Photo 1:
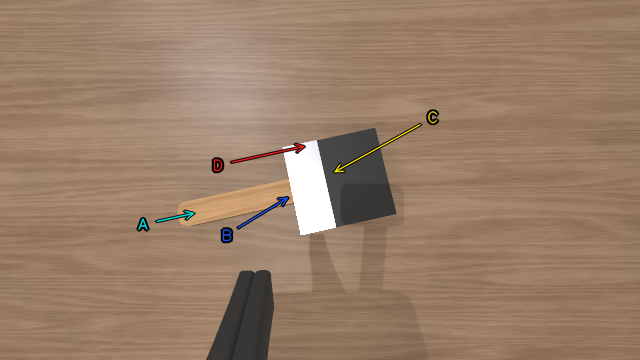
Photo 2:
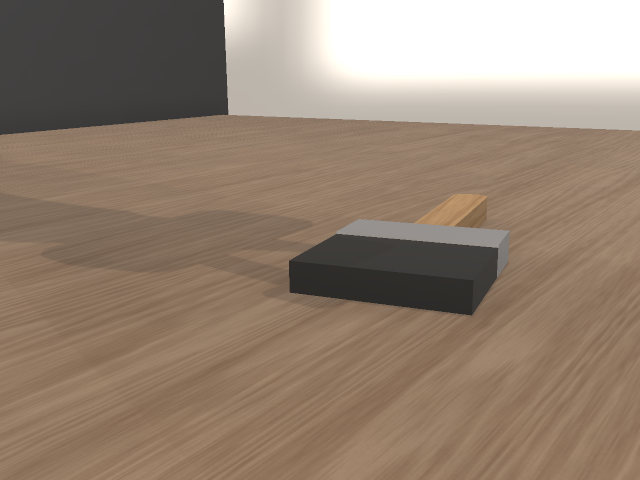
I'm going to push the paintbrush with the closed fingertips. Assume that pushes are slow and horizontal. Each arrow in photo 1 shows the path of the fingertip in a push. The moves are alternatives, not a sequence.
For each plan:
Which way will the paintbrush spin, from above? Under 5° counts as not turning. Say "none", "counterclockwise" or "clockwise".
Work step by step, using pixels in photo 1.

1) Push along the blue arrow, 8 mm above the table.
Center of mass: (306, 188)
Path: (238, 227) to (287, 198)
Looking along the push, its line passes 1 mm left of the center of mass.
The fingertip meets that side 71° from head-on, so it slides along it, and the force ends up left of the center of mass.
That turns it clockwise.
Answer: clockwise

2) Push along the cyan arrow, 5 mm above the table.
Center of mass: (306, 188)
Path: (156, 221) to (193, 213)
The line of the push goes through the center of mass.
That leaves almost no lever to turn it.
Answer: none
